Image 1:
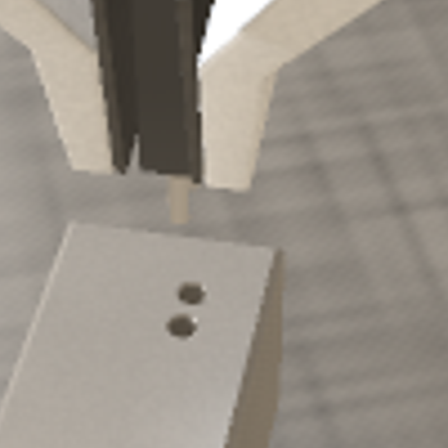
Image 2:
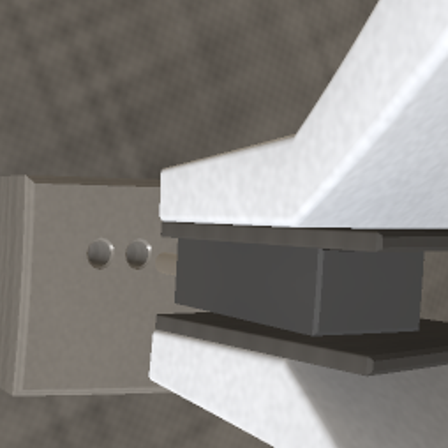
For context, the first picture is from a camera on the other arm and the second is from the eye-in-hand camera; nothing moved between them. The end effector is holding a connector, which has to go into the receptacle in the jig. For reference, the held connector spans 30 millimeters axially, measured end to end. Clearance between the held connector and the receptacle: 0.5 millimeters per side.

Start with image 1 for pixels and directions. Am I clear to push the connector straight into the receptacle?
Yes. It's lined up and straight, so push it straight in.

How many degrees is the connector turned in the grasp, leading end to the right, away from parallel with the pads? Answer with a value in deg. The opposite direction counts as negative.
0
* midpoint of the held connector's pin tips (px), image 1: (184,201)
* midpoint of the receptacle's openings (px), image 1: (187,309)
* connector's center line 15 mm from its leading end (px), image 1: (181,83)
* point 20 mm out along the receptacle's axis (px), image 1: (184,168)
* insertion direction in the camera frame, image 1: [0.02, 0.66, 0.75]
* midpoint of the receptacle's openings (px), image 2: (119,253)
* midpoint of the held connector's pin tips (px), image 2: (184,262)
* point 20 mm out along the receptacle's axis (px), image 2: (205,265)
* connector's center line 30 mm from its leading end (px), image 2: (372,290)
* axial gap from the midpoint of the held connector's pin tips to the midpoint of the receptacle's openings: 15.7 mm
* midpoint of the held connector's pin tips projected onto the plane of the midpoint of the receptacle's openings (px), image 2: (120,253)
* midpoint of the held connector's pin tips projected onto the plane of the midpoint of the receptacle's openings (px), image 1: (187,310)
